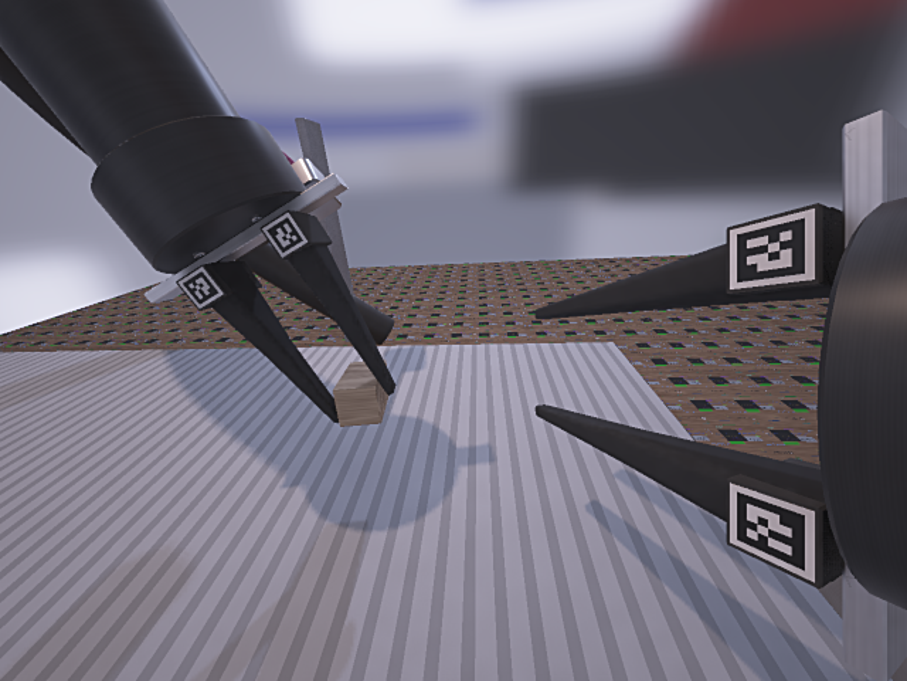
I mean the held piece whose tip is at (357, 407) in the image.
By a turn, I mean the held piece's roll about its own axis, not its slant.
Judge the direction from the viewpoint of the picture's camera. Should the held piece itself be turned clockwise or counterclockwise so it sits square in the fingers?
Counterclockwise
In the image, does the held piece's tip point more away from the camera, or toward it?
Toward
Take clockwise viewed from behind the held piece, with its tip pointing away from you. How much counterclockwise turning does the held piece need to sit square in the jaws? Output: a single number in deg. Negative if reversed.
-25.6
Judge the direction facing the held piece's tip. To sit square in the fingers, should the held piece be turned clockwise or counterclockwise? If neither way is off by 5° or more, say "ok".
Counterclockwise
